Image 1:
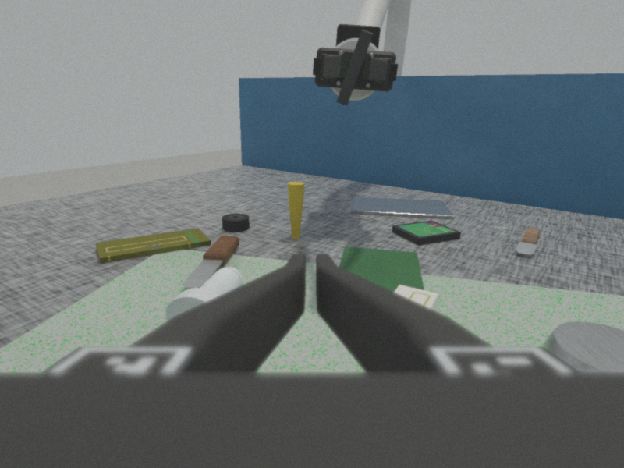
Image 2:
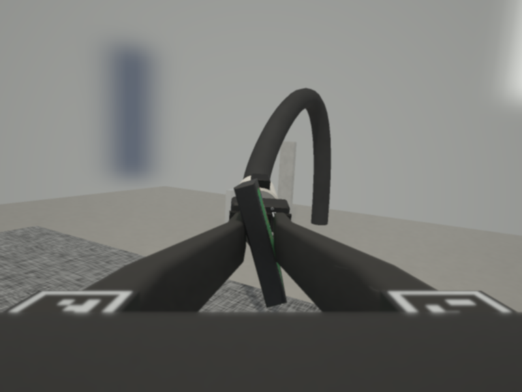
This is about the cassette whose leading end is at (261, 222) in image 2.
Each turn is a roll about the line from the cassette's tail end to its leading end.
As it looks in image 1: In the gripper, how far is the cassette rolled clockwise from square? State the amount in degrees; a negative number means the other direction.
15
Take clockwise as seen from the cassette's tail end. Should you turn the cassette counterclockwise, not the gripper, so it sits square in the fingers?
No
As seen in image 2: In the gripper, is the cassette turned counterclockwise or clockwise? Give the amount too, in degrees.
Counterclockwise, 15 degrees
